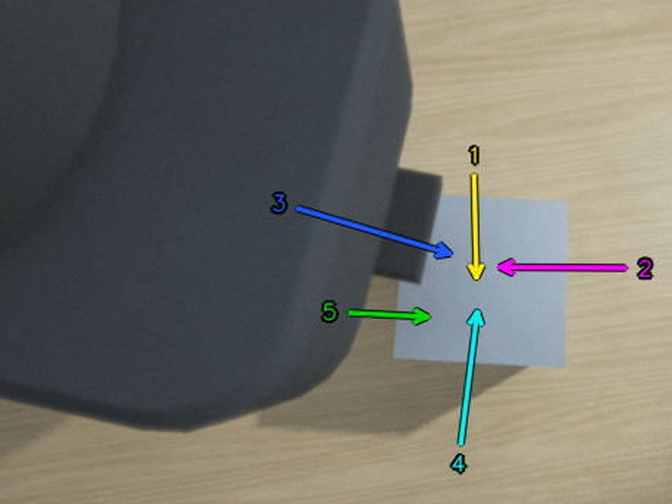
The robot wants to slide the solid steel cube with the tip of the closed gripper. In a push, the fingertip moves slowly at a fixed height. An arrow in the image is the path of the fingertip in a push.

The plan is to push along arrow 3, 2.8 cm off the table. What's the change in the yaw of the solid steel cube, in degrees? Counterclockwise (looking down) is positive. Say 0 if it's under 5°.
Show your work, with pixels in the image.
The push goes from (298, 208) to (449, 253).
In the image, it goes mostly right.
The center of mass is at (479, 286).
The push's line passes above the center of mass.
Pushing right, above the center of mass, turns it clockwise.
Answer: -11
